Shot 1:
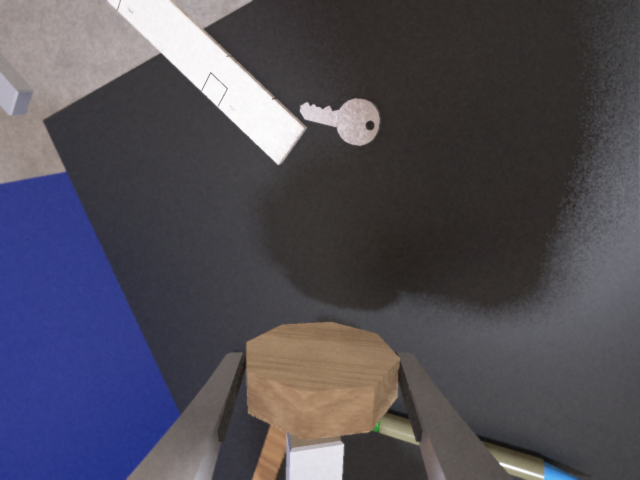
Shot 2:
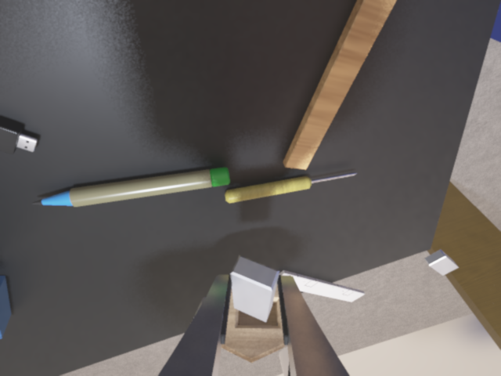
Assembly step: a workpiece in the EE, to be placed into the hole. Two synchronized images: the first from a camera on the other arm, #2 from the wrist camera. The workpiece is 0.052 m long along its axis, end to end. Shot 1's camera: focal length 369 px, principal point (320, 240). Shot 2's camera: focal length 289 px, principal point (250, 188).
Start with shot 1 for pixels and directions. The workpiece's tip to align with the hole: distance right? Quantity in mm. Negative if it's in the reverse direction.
-3
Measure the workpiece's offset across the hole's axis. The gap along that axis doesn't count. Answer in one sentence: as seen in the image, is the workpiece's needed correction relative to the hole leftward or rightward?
Its needed correction is leftward.
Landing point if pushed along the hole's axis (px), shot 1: (315, 393)
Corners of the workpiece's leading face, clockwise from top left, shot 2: (241, 294), (270, 307), (265, 320), (236, 307)
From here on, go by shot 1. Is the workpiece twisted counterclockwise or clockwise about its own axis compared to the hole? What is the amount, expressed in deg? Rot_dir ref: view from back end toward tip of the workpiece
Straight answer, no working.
Clockwise, 22.1 deg
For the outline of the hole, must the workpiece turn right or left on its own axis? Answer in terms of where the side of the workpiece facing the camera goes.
Left
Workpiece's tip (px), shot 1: (314, 435)
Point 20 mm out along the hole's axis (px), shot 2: (258, 306)
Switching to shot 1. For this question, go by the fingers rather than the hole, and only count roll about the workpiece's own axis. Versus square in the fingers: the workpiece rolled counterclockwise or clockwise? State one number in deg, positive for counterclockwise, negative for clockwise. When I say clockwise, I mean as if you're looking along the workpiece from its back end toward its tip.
-22.1
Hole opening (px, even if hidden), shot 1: (308, 392)
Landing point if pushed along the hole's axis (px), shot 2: (253, 312)
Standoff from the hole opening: 17 mm
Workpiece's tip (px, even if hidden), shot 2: (253, 307)
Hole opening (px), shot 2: (257, 312)
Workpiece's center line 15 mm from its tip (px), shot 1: (313, 467)
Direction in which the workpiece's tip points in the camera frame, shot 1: [0.03, -0.96, -0.27]
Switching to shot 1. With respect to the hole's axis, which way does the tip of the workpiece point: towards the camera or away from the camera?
Towards
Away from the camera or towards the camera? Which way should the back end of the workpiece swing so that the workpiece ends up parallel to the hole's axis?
Towards
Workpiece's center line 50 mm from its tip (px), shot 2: (255, 273)
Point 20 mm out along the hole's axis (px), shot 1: (306, 441)
